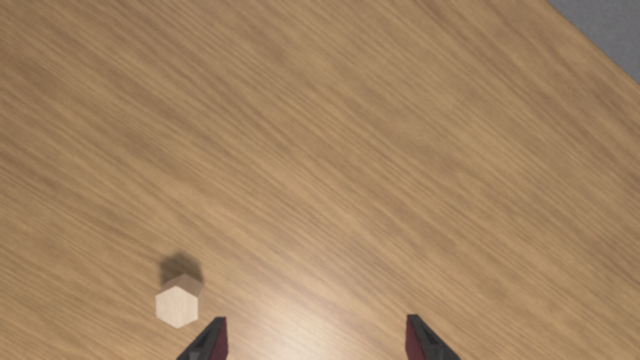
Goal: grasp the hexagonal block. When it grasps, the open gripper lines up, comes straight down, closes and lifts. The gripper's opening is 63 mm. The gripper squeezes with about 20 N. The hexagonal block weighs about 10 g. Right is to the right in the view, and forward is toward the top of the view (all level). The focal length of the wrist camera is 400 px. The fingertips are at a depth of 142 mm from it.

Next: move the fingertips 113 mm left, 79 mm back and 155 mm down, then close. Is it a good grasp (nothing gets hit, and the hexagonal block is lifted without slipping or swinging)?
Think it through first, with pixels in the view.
Open fingertips: (128, 303) and (210, 302)
Their height above the table: 12 mm
Way in: clear.
The fingers overlap it by 8 mm from their tips.
Width at the pads: 31 mm
Once gripped, the pads press on it head-on.
Weight: about 10 g
Center of mass: (181, 300), 1 mm horizontally from the middle of where it's gripped
The pads can hold that.
Answer: Yes

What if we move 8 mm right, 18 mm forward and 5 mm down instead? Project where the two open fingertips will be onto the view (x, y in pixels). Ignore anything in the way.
(250, 280) and (427, 278)

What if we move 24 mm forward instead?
(223, 271) and (409, 269)

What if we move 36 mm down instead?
(244, 285) and (387, 283)

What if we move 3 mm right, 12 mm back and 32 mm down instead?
(251, 315) and (395, 313)
